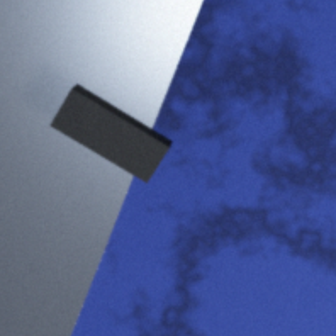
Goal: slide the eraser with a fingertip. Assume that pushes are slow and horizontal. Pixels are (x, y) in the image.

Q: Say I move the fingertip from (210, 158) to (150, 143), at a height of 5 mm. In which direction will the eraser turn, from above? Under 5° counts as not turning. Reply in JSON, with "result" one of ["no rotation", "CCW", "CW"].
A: {"result": "no rotation"}
